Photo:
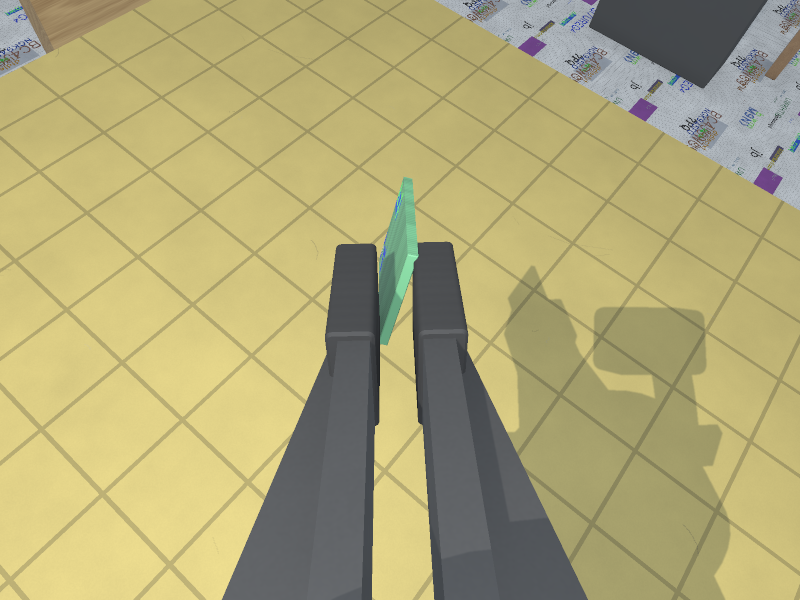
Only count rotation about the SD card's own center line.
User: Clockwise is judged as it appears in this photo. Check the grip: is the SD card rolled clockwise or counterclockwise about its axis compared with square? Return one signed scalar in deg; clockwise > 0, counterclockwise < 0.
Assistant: 16

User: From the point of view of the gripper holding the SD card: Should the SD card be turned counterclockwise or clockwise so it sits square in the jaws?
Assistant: Counterclockwise
